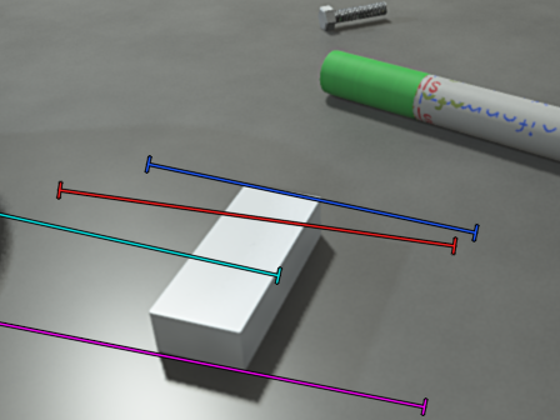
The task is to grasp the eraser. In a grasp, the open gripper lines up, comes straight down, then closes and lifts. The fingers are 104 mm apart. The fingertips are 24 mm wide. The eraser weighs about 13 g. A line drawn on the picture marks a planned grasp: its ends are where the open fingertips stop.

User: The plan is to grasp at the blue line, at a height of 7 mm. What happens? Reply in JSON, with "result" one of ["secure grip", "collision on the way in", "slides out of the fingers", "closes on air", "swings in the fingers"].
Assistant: {"result": "secure grip"}
